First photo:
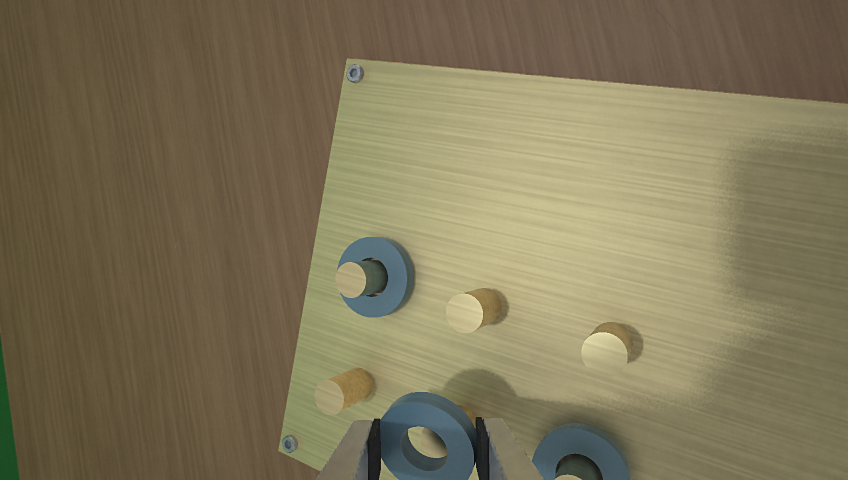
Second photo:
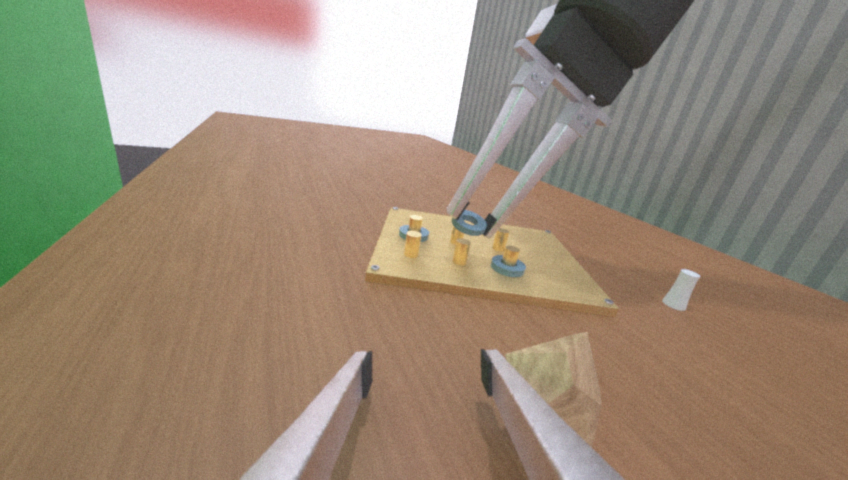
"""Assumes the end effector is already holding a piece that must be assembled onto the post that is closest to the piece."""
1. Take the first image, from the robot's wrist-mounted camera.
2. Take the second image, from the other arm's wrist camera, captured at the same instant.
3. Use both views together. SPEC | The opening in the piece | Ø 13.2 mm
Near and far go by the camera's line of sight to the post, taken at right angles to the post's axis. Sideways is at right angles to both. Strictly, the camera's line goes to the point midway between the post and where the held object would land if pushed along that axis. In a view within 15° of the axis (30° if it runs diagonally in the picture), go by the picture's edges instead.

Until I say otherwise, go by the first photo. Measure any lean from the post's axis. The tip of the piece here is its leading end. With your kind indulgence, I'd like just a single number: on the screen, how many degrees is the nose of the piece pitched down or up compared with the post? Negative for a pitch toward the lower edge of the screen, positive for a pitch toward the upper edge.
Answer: +14°

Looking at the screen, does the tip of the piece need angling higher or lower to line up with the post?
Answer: Lower

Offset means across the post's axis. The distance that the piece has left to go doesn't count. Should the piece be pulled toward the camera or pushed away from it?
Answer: pushed

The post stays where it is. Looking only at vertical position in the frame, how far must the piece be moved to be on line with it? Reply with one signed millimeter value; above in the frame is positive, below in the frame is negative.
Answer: -2.4 mm
